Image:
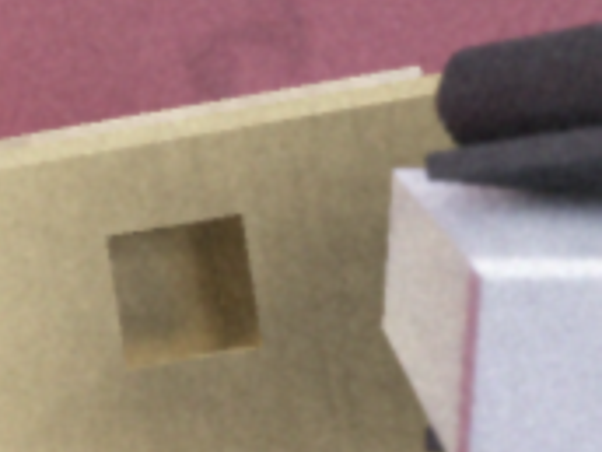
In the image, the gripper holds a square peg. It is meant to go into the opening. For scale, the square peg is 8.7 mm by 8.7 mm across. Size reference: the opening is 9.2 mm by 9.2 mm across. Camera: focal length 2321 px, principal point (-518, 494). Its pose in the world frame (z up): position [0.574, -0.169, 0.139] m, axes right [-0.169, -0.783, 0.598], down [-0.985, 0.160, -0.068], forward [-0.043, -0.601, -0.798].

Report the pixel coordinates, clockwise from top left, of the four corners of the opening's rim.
(105, 236), (242, 213), (263, 348), (127, 371)
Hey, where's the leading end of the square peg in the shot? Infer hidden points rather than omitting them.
(472, 249)
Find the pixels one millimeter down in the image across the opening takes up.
14.9
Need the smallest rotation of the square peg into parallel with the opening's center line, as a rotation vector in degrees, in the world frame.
[15, 7, -6]
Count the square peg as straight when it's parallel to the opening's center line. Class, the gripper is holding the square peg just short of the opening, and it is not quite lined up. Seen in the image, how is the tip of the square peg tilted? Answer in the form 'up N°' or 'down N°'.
up 9°
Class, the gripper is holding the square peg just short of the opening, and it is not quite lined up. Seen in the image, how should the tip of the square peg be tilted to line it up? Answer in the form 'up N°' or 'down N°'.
down 9°
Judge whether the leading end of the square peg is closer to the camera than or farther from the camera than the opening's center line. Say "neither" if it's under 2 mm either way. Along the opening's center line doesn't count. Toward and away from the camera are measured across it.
farther
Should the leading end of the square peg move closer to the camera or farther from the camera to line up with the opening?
closer
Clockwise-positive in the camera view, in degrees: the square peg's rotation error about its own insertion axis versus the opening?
10°
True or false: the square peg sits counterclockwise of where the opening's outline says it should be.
False.
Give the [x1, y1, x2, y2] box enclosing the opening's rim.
[105, 213, 263, 371]
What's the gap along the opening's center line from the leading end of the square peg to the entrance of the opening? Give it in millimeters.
Hard to tell when looking along the axis: probably 14 to 31 mm. A look from the side would settle it.
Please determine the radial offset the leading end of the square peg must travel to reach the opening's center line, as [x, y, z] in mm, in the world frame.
[0.1, 6.4, -5.4]
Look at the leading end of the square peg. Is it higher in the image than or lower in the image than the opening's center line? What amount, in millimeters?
0 mm
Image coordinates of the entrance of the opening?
(184, 292)
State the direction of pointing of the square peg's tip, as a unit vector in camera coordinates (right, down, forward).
[0.27, -0.24, 0.93]
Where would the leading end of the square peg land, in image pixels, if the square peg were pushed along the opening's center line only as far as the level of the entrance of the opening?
(309, 272)
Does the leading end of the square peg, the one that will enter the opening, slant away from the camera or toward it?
away
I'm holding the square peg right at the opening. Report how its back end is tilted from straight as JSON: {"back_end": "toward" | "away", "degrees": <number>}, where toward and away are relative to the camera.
{"back_end": "toward", "degrees": 15}
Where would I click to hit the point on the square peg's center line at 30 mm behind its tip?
(561, 350)
